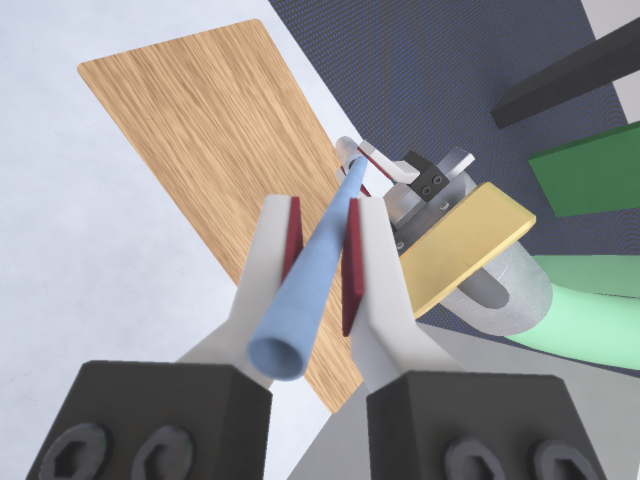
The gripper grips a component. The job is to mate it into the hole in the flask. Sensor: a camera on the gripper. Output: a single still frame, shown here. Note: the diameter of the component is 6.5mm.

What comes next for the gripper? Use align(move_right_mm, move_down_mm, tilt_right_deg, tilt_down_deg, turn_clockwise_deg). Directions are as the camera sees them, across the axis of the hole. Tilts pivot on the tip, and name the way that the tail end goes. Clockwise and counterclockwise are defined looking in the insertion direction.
align(-1.8, 3.4, 11, 0, 0)
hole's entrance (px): [356, 167]
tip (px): [361, 162]
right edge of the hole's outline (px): [364, 167]
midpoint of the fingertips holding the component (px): [323, 233]
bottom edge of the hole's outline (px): [356, 175]
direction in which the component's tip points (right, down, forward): [0.21, -0.42, 0.88]
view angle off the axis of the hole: 11.8°
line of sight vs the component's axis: 9.6°
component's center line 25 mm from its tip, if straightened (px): [368, 171]
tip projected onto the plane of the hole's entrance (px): [360, 160]
